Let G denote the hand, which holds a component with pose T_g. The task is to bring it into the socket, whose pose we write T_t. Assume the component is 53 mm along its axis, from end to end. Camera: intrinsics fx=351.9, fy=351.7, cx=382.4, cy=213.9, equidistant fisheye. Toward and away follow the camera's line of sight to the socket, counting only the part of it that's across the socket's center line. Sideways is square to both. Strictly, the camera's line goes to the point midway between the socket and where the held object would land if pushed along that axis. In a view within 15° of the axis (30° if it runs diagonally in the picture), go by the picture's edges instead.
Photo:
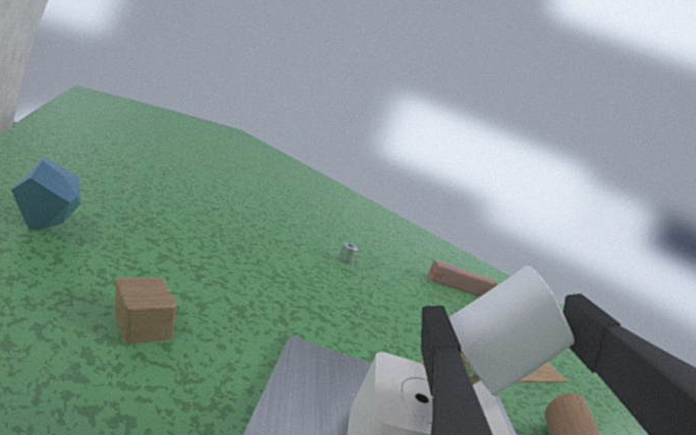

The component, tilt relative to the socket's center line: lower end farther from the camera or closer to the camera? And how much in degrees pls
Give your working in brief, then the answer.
If it were straight, the component would be seen about 60° from end-on
It's seen about 78° from end-on
Its top leans 78 - 60 = 18° farther from the camera, so its lower end points closer to the camera
Answer: closer, 18°
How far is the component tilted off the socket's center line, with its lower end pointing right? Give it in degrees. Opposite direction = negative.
-30
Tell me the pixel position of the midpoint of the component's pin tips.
[435, 379]
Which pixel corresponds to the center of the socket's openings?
[443, 403]
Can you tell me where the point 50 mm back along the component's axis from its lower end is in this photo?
[545, 309]
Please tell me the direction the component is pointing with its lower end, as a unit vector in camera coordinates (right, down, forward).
[-0.83, 0.55, 0.09]
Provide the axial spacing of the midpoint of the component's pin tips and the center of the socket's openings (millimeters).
9.3 mm
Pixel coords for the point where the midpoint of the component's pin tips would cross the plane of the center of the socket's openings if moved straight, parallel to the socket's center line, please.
[425, 396]
